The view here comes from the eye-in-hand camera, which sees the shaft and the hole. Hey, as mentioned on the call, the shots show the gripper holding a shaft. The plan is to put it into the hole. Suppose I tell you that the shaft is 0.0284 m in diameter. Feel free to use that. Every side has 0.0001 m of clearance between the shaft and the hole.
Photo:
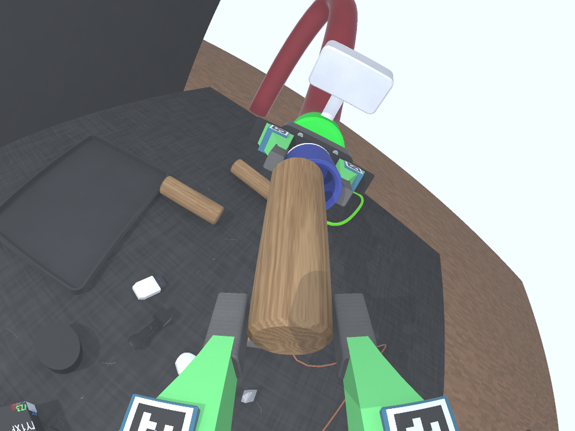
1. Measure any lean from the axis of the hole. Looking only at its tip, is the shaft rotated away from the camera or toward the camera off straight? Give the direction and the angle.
Toward the camera, 11°
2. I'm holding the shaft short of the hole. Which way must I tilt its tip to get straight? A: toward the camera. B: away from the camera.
B
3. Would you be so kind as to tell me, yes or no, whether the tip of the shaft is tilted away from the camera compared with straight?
No
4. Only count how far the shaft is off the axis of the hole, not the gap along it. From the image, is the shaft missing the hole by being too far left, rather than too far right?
Yes
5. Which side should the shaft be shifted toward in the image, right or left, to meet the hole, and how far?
Right, 8 mm
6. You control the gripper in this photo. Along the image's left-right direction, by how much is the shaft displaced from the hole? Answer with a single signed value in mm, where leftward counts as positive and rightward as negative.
+8 mm
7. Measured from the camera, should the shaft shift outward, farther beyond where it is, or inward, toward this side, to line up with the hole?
Outward
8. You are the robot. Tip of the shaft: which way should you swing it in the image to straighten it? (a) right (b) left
b
